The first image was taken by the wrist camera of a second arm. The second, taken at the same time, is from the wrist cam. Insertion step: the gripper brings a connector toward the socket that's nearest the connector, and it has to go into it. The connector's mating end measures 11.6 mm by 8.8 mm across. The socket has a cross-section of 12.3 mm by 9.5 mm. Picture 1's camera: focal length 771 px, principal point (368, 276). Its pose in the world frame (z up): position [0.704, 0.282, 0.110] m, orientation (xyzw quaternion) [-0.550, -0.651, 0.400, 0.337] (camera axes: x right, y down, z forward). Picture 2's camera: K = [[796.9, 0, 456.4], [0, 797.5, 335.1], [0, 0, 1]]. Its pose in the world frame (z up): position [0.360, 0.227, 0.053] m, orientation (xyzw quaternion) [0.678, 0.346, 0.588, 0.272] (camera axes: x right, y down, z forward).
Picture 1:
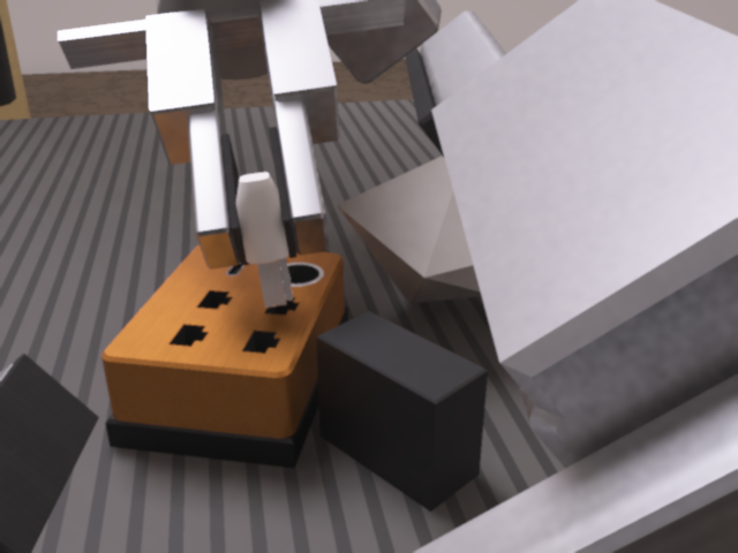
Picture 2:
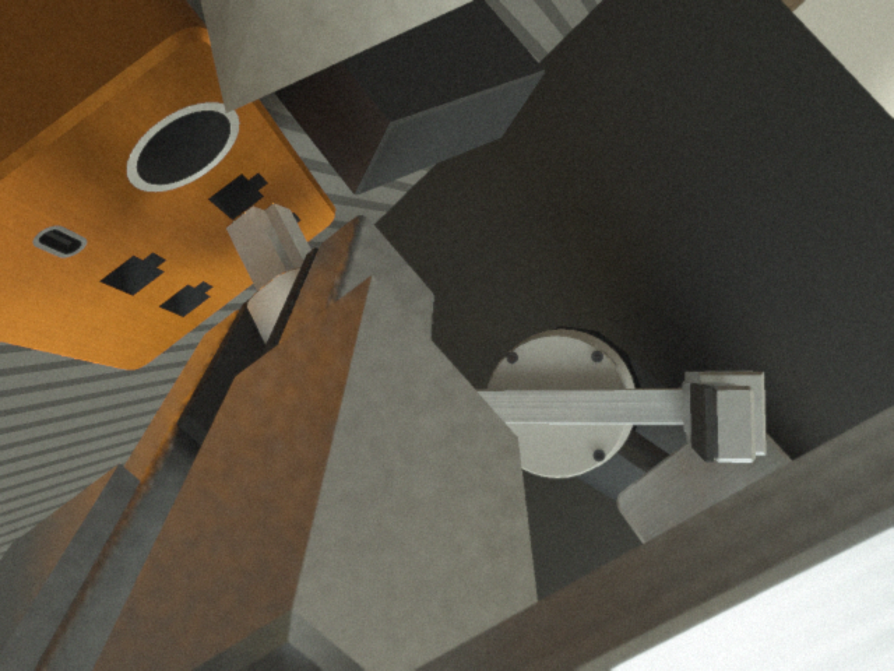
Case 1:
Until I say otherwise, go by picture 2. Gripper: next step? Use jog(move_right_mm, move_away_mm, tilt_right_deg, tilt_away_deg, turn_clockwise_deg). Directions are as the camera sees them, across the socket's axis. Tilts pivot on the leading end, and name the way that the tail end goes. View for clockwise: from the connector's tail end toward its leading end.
jog(-0.4, -4.5, 9, 6, 17)
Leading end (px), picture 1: (275, 300)
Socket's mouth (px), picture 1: (280, 305)
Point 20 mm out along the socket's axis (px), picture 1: (276, 249)
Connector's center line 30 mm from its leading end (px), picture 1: (259, 208)
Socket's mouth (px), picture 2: (237, 197)
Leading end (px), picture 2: (259, 223)
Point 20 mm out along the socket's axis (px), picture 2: (302, 284)
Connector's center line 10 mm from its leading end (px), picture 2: (282, 268)
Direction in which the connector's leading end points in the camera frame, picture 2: [-0.47, -0.83, 0.28]
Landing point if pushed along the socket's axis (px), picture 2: (245, 205)
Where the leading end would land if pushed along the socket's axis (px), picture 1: (276, 312)
